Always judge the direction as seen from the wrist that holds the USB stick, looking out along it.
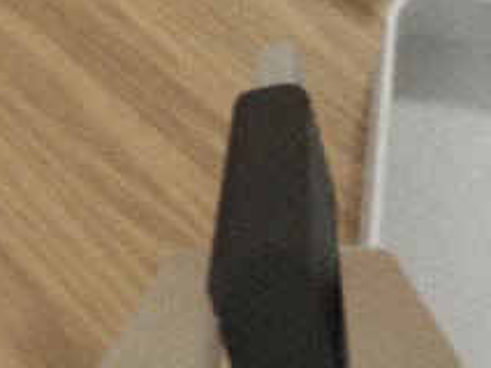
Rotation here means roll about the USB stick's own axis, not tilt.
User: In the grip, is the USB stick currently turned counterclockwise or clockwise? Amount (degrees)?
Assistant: counterclockwise, 14°
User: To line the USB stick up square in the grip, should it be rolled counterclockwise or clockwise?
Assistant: clockwise
